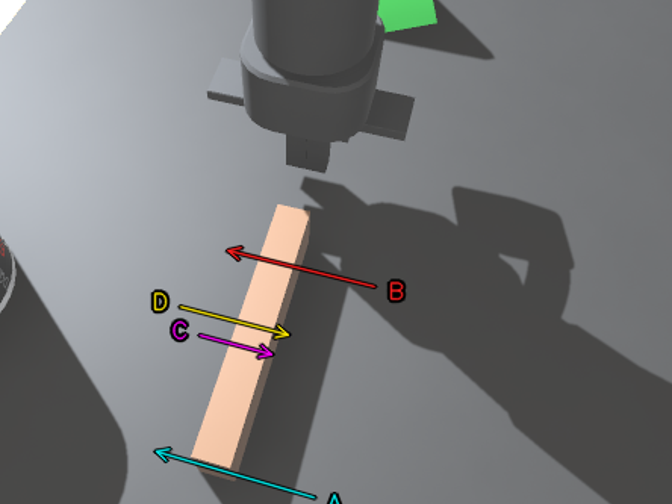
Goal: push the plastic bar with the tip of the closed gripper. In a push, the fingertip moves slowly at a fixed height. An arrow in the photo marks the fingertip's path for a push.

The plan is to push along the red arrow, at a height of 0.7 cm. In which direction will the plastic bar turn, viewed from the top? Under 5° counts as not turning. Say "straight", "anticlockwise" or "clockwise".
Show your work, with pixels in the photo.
The push goes from (374, 286) to (228, 250).
In the photo, it goes mostly left.
The center of mass is at (257, 334). Projected to the push's height, it's at (258, 341).
The push's line passes above the center of mass.
Pushing left, above the center of mass, turns it counterclockwise.
Answer: anticlockwise
